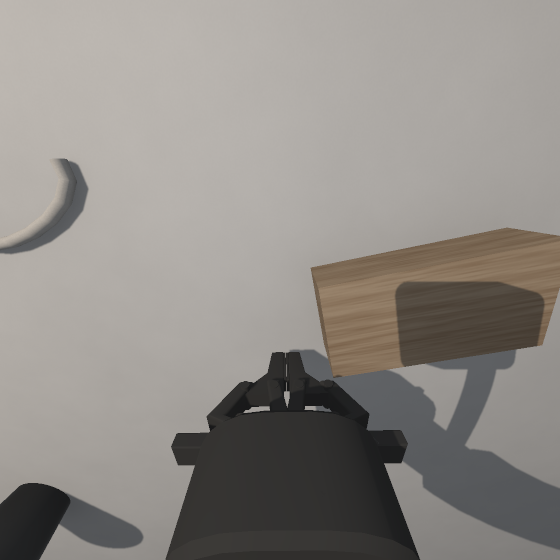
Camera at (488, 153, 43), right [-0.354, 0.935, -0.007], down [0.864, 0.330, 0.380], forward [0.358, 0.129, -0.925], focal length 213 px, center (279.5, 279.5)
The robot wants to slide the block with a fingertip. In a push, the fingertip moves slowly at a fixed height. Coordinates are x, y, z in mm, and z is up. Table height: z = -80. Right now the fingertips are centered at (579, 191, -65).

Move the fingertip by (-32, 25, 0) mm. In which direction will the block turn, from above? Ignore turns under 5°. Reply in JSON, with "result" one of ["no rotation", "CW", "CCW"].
{"result": "no rotation"}

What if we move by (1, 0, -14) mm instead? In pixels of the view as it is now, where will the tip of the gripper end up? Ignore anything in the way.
(285, 343)
